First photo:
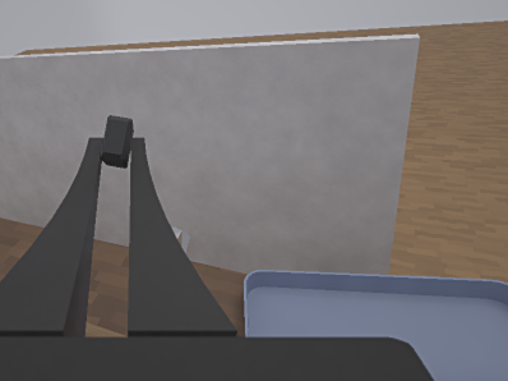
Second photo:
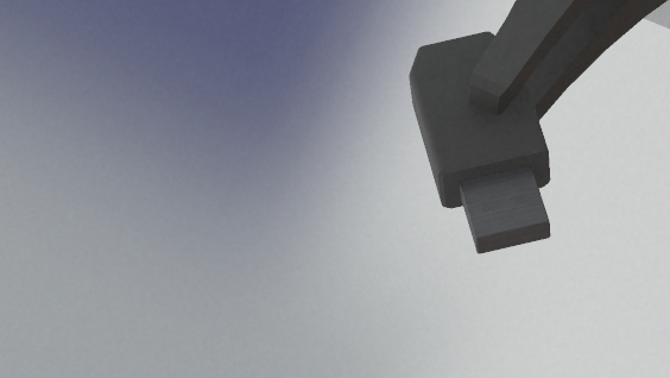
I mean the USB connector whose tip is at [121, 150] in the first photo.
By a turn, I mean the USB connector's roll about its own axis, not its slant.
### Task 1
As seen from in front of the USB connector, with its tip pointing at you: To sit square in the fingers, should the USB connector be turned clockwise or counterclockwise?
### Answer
Clockwise
